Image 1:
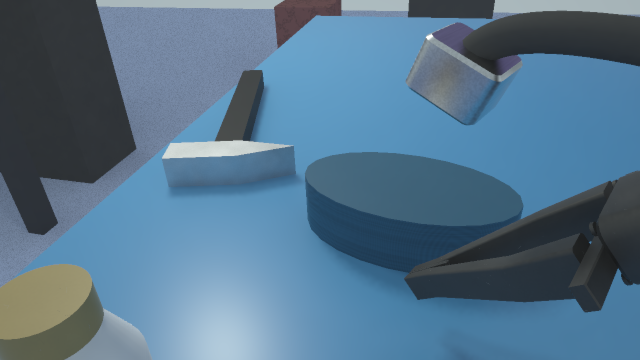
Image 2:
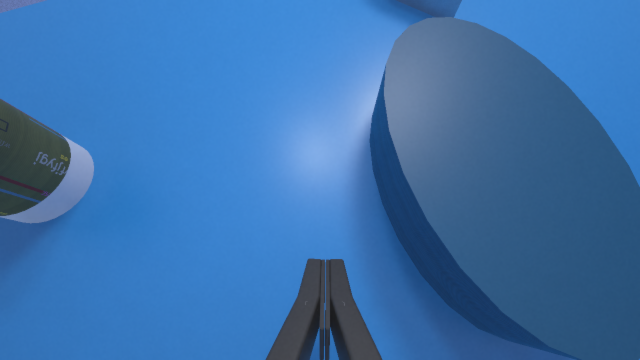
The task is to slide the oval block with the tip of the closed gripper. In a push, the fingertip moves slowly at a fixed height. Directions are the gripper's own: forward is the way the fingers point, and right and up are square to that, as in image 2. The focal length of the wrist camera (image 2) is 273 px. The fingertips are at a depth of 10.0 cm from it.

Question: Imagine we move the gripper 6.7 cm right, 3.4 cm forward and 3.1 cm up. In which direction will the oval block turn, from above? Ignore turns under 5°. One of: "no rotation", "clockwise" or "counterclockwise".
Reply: no rotation

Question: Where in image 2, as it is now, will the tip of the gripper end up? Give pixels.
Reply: (484, 161)

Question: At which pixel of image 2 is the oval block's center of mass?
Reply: (477, 168)

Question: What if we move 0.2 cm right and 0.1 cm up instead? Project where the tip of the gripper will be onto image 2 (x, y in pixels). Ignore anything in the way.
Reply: (329, 271)

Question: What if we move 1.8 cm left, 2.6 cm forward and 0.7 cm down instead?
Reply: (287, 243)

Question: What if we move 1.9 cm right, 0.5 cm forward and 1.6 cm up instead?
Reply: (380, 229)

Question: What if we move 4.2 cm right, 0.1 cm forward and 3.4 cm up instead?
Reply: (462, 192)
